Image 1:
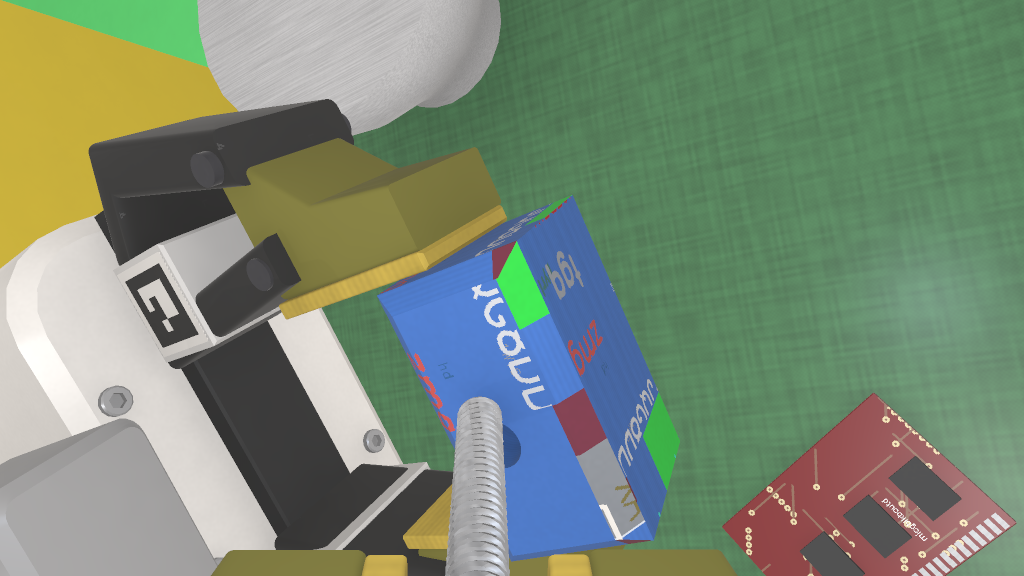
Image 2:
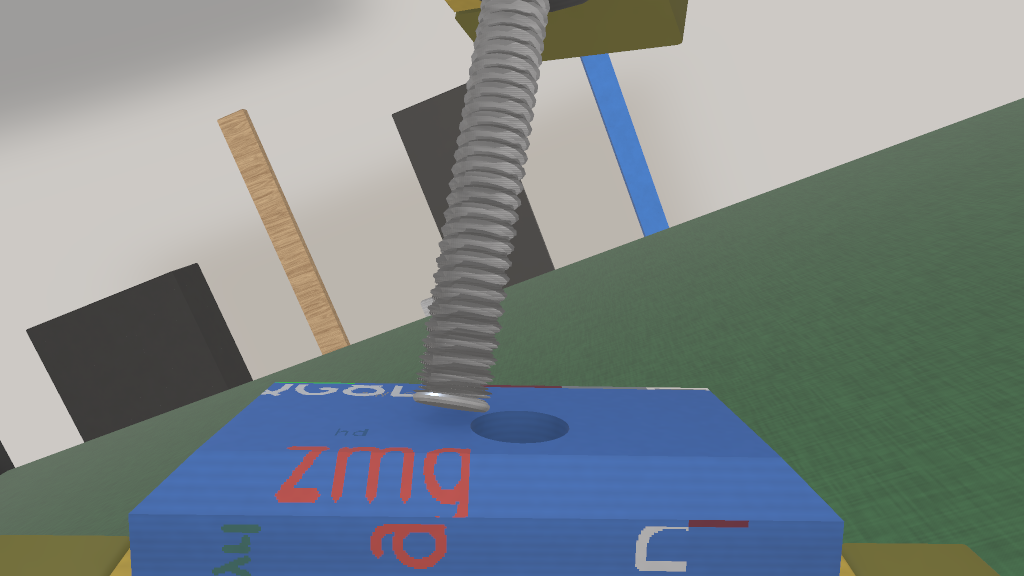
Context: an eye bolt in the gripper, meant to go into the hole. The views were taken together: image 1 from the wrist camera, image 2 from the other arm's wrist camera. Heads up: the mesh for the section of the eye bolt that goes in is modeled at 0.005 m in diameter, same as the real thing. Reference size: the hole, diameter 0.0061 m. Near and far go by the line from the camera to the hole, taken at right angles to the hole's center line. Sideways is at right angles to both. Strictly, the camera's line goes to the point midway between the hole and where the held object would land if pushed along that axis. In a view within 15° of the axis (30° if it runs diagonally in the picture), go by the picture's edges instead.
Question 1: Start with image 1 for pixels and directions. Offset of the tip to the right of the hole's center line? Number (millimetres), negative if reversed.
-3.3
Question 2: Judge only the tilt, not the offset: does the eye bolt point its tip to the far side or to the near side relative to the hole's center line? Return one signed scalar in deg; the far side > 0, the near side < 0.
14
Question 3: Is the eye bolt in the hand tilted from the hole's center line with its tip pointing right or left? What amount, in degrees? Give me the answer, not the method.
18 degrees left
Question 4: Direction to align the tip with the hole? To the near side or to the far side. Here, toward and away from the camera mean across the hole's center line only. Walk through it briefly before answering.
Image 1: tip at (479, 415), hole at (495, 445)
Image 2: tip at (450, 406), hole at (519, 425)
Let g be the gap along the axis, d the offset away from image 1's camera, and s the offset to the right in image 1
s ≈ -3.3 mm
In image 1 it looks -1.6 mm out along the axis: 0.64 g + 0.77 d + 0.02 s = -1.6
In image 2 it looks 1.1 mm out along the axis: 0.95 g - 0.26 d + 0.18 s = 1.1
Solving: g = 1.0 mm, d = -2.8 mm
Answer: far side
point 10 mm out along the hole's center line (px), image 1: (458, 498)
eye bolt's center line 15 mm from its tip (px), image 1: (478, 498)
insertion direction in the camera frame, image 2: [-0.02, 0.99, 0.13]
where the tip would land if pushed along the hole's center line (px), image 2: (450, 422)
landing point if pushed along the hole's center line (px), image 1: (483, 411)
